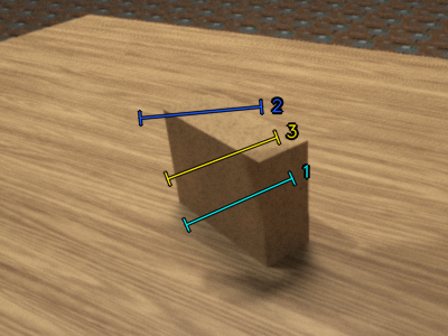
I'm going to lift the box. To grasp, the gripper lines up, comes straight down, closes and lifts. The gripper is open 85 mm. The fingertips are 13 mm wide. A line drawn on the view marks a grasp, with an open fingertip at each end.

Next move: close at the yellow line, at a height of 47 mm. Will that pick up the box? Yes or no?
Yes
